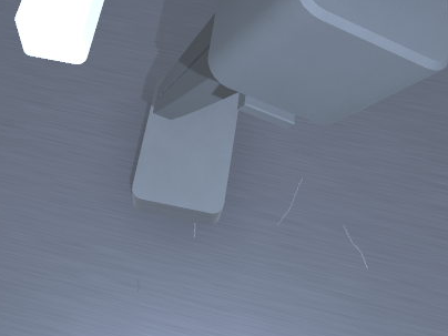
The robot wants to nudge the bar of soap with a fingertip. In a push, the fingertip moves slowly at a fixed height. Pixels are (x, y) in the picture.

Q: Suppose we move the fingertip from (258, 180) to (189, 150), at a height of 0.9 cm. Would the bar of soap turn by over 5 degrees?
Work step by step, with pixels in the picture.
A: In the picture, it goes mostly left.
The center of mass is at (187, 148).
The push's line passes through the center of mass.
Pushing left, through the center of mass, slides it with almost no turn.
Answer: No.
